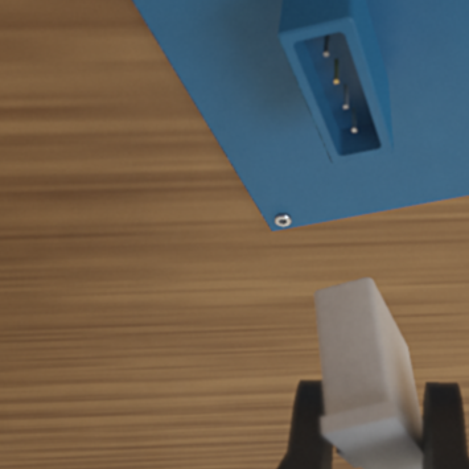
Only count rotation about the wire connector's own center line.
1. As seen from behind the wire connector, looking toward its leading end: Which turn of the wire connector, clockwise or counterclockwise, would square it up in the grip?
clockwise
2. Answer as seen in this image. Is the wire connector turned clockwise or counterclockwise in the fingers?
counterclockwise
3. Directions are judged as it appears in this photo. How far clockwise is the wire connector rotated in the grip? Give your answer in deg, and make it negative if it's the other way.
-14
